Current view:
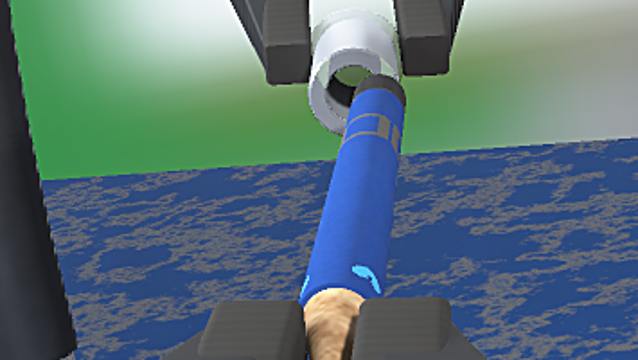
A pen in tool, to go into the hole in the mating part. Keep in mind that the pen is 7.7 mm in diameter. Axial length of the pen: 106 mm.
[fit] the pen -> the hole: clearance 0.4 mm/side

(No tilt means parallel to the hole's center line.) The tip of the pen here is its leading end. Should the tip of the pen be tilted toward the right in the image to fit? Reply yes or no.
no
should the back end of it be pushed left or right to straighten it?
right
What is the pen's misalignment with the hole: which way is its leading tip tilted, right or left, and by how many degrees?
Right, 3.0 degrees
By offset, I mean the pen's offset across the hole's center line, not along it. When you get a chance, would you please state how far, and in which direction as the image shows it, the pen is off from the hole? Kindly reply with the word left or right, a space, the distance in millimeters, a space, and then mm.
right 3.9 mm
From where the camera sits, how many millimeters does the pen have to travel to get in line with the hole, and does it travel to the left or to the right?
3.9 mm, to the left
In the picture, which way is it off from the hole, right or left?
right
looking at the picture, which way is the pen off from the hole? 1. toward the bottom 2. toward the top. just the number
2
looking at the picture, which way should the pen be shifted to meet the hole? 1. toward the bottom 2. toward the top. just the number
1
